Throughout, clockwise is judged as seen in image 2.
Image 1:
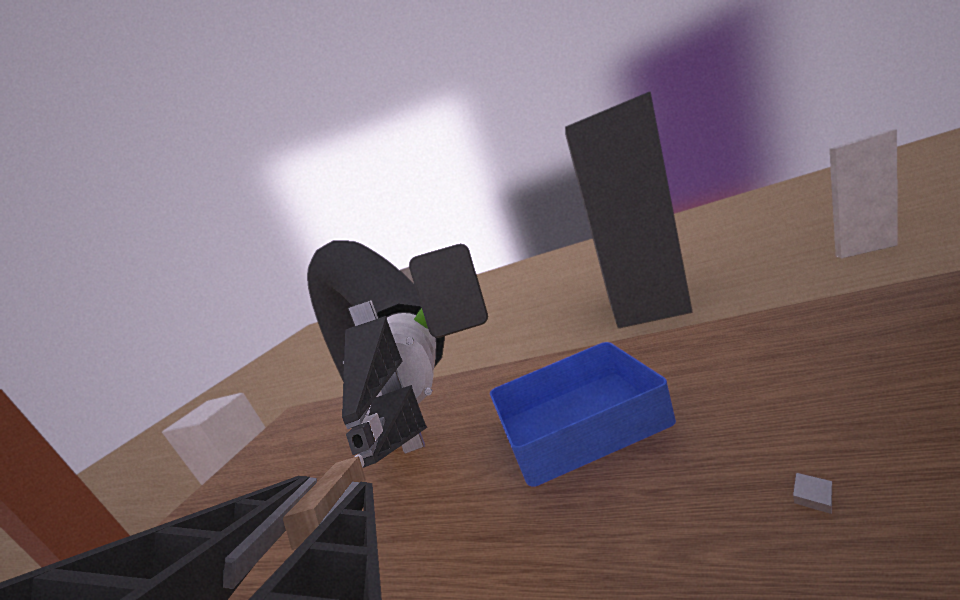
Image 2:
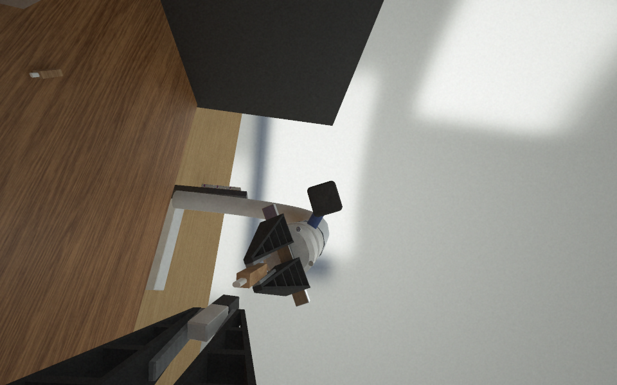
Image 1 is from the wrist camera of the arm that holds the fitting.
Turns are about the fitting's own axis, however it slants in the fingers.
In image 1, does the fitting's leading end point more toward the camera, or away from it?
away
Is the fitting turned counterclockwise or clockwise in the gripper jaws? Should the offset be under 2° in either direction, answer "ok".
clockwise
